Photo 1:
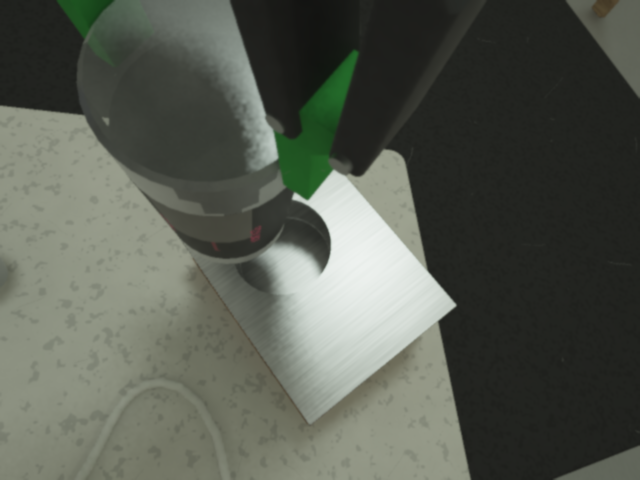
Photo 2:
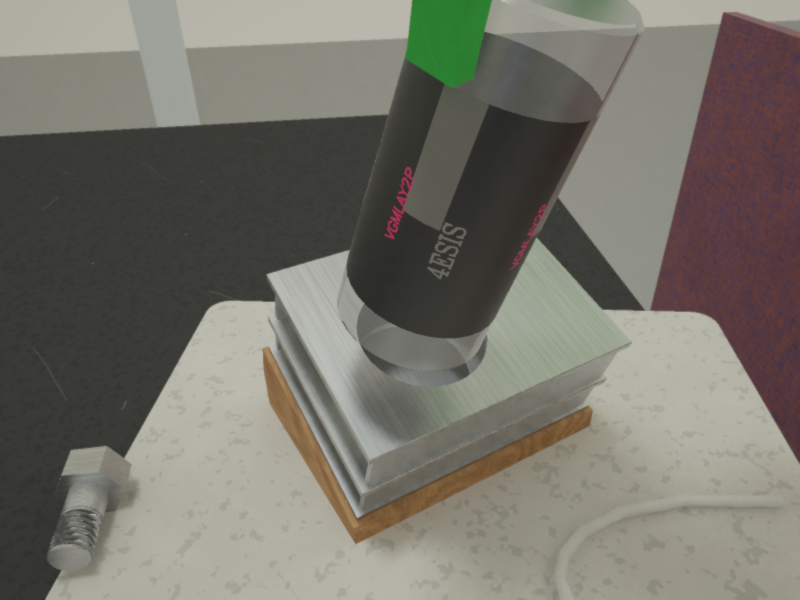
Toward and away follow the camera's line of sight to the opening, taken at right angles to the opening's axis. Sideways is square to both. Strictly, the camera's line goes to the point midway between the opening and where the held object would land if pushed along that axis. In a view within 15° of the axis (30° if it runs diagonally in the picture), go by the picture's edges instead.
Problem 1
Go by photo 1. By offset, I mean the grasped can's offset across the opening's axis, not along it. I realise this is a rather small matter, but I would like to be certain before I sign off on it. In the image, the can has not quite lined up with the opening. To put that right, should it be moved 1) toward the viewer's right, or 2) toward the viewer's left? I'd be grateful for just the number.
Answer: 1
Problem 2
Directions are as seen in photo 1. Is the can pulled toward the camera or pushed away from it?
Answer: pushed
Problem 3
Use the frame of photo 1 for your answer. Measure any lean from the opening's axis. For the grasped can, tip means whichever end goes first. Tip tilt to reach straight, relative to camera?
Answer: 9.7° toward the camera.
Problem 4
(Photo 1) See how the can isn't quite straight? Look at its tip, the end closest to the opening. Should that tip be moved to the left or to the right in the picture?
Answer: Right
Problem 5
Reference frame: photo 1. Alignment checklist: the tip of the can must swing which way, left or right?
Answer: right
